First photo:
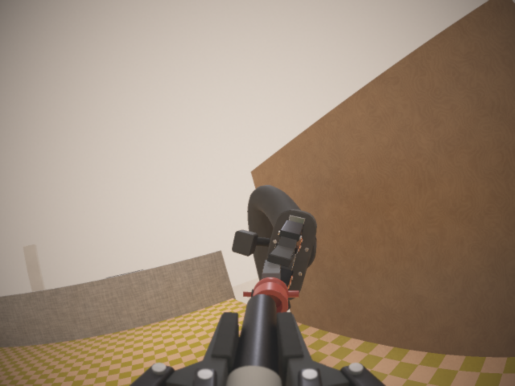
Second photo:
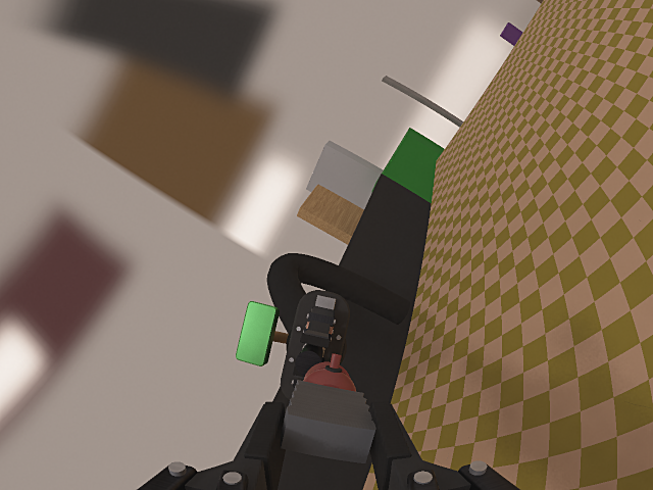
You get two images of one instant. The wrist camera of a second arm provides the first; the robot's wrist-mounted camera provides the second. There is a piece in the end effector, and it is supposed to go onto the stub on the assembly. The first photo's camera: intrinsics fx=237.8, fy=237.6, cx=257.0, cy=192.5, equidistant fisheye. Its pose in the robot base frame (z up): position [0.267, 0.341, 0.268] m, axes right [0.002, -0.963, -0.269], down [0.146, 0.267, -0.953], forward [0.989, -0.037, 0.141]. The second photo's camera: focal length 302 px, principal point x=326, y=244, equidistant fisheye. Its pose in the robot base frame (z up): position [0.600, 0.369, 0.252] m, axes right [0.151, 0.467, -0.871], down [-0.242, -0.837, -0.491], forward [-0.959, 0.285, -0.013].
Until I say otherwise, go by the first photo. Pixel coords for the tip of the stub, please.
x=261, y=307
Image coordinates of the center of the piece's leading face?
x=269, y=306
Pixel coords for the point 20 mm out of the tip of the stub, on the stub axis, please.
x=262, y=293
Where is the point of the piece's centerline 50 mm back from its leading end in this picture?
x=271, y=282
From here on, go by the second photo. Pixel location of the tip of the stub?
x=308, y=363
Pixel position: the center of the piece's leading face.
x=327, y=384
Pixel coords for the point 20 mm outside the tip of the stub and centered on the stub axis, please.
x=306, y=369
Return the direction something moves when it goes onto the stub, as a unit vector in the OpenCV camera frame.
[0.00, 0.23, 0.97]
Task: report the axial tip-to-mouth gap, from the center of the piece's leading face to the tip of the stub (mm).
27.1 mm
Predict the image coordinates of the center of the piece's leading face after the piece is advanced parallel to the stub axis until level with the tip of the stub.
x=327, y=375
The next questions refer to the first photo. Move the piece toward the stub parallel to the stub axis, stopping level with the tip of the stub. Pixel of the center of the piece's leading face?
x=268, y=326
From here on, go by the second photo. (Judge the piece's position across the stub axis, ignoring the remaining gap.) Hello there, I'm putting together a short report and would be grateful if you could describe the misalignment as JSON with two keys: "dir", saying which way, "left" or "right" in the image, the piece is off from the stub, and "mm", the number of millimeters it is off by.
{"dir": "right", "mm": 12.2}
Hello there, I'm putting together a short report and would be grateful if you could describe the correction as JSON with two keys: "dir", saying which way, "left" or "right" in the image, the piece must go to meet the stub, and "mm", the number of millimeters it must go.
{"dir": "left", "mm": 12.2}
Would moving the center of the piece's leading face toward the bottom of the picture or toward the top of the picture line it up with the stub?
Up
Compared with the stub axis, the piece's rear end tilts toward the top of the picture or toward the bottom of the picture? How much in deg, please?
Down, 2.3°
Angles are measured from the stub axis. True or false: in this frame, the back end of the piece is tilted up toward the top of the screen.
False
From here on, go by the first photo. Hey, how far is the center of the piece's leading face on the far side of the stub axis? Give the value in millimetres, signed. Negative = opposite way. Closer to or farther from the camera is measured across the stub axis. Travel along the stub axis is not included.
13.3
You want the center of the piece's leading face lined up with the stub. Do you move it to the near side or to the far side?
Near side
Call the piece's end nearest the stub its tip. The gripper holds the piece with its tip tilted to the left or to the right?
The tip is tilted to the left.
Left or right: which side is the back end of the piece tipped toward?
Right
